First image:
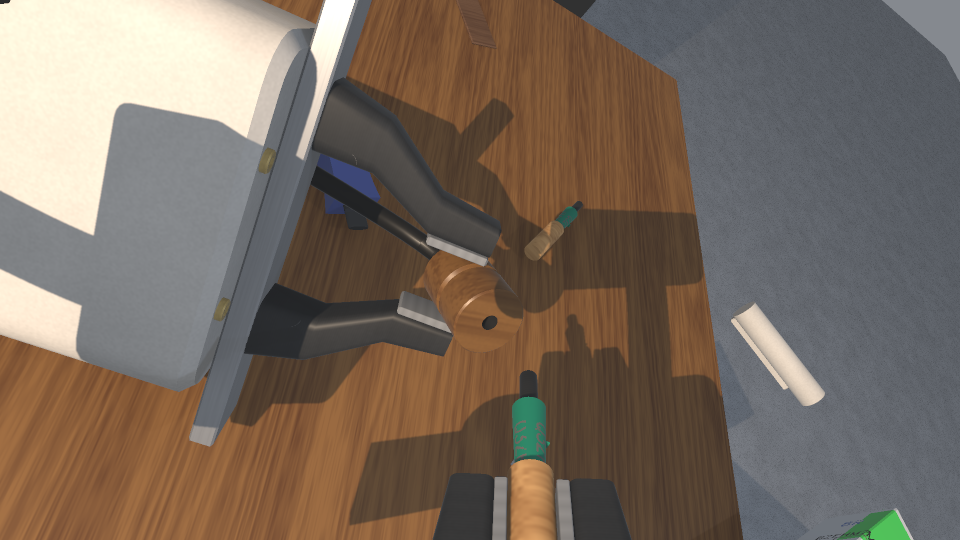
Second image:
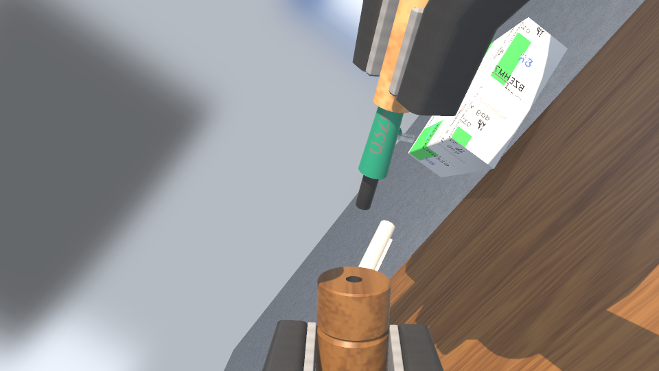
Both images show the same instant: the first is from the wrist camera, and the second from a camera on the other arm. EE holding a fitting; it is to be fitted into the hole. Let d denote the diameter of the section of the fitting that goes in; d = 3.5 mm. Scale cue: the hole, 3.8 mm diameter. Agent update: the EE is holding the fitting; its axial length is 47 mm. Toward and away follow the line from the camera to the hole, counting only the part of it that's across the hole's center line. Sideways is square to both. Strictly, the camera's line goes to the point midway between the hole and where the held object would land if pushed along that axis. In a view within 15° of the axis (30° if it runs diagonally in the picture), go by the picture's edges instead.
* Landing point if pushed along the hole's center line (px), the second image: (360, 275)

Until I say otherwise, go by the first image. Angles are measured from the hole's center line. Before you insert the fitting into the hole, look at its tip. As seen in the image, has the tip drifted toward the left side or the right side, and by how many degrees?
The right side, 22 degrees
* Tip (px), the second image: (362, 205)
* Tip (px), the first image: (528, 376)
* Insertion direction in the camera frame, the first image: [-0.37, -0.48, 0.79]
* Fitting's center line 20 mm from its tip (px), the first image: (529, 453)
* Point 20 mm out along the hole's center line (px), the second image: (357, 193)

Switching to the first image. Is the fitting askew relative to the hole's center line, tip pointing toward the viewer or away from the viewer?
Away

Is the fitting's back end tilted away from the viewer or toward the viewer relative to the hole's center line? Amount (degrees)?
12 degrees toward
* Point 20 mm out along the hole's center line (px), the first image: (529, 379)
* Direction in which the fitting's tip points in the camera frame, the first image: [0.05, -0.52, 0.85]
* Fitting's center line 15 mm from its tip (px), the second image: (379, 147)
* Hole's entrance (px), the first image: (489, 322)
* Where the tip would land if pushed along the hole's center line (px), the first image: (495, 330)
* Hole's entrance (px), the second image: (354, 279)
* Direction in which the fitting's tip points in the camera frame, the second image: [-0.19, 0.82, 0.53]
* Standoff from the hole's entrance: 16.7 mm

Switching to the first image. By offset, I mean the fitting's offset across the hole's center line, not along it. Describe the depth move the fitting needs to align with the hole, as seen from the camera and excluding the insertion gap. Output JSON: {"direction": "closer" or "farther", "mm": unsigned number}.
{"direction": "closer", "mm": 2.8}
